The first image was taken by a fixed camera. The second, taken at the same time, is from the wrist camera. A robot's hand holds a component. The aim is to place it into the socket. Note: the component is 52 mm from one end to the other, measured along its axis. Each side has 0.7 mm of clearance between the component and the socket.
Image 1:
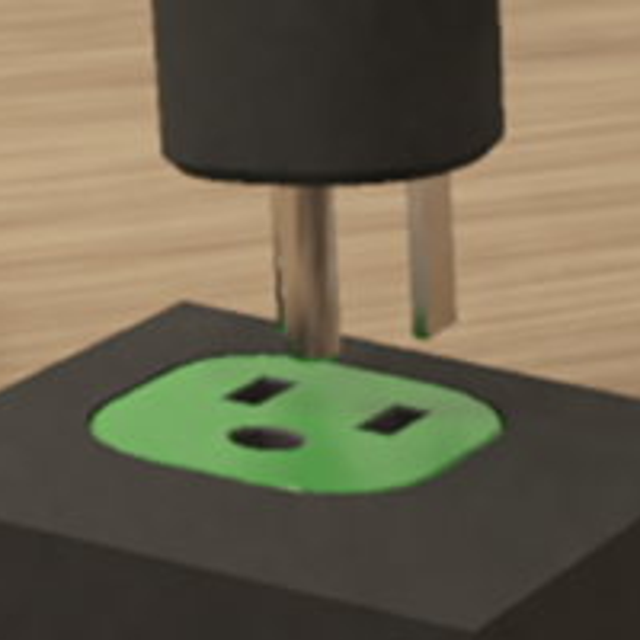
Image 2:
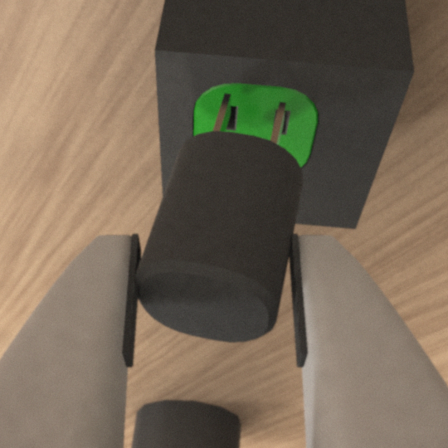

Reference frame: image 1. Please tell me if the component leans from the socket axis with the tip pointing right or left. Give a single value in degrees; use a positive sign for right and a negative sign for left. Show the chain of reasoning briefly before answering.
Tip at (343, 343)
20 mm back along its center line: (331, 109)
If it were straight, that would be at (358, 113)
The difference has a component of 27.2 px left
At about 11.93 px/mm, that's 27.2 / 11.93 = 2.3 mm
Its back end leans asin(2.3 / 20) = 7° that way, so its tip points right
Final answer: 7
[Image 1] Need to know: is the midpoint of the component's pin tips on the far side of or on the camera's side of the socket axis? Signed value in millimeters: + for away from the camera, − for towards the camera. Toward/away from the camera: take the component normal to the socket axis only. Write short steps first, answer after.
Image 1: tip at (343, 343), socket at (298, 420)
Image 2: tip at (253, 123), socket at (253, 134)
Let g be the gap along the axis, d the offset away from image 1's camera, and s the offset to the right in image 1
s ≈ 3.3 mm
In image 1 it looks 6.8 mm out along the axis: 0.95 g + 0.31 d = 6.8
In image 2 it looks -2.7 mm out along the axis: 0.73 g - 0.63 d - 0.27 s = -2.7
Solving: g = 4.5 mm, d = 8.1 mm
Final answer: 8.1
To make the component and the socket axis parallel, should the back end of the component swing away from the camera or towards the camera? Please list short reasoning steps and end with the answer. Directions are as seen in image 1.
If it were straight, the component would be seen about 73° from end-on
It's seen about 78° from end-on
Its back end leans 78 - 73 = 5° away from the camera, so its tip points towards the camera
Final answer: towards
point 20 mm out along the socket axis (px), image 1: (313, 189)
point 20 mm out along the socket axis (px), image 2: (249, 197)
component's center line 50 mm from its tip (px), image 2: (205, 301)
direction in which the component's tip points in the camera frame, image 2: [0.22, -0.79, 0.57]
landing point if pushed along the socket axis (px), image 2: (254, 109)
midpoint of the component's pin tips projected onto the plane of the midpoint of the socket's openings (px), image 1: (339, 393)
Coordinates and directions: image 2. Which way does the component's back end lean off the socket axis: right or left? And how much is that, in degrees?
left, 8 degrees
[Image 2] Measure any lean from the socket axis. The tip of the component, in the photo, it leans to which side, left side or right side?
right
